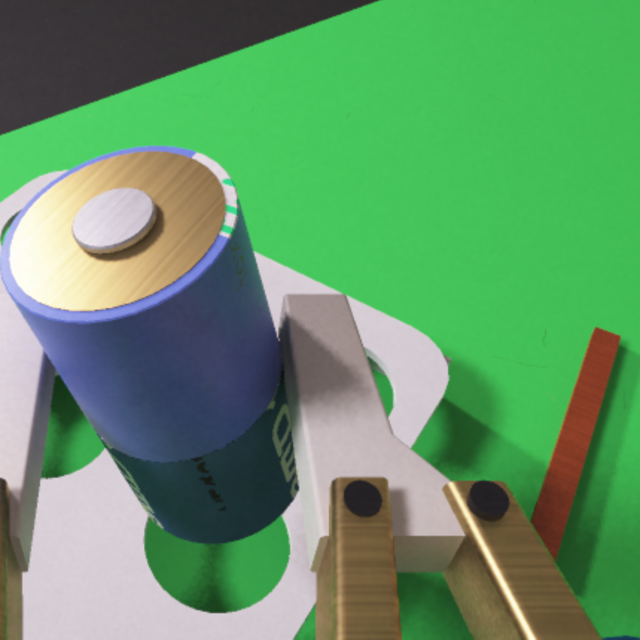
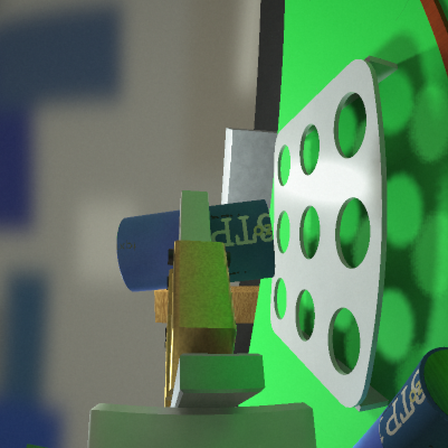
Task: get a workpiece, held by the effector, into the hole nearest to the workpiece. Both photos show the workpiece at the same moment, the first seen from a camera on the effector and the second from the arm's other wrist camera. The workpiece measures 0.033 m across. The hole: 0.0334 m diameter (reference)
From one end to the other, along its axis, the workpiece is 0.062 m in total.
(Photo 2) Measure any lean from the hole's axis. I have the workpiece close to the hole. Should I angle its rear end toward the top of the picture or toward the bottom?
Top
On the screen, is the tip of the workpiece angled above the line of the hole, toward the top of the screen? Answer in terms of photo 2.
Yes
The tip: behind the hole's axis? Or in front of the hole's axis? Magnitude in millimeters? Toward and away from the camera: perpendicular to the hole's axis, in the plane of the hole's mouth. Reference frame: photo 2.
3.1 mm in front
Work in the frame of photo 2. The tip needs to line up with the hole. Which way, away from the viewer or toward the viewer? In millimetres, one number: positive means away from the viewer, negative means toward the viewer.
3.1
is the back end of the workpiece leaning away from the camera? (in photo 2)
yes
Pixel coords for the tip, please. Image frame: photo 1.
x=218, y=457
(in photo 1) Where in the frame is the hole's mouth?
x=216, y=537
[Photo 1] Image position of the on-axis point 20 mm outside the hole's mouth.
x=216, y=492
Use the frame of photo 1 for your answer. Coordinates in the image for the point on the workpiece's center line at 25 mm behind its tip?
x=184, y=380
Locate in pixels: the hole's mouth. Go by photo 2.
x=351, y=232
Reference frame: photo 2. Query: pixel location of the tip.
x=269, y=238
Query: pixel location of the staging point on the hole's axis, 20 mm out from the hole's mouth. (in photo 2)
x=313, y=231
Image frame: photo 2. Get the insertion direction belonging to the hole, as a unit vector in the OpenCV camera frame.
[1.00, 0.02, 0.06]
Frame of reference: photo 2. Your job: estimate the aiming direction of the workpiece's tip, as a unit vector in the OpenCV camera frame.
[0.99, -0.12, -0.11]
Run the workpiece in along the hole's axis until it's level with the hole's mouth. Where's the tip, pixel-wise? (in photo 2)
x=354, y=240
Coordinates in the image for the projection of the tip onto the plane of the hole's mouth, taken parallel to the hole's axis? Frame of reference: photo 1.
x=219, y=557
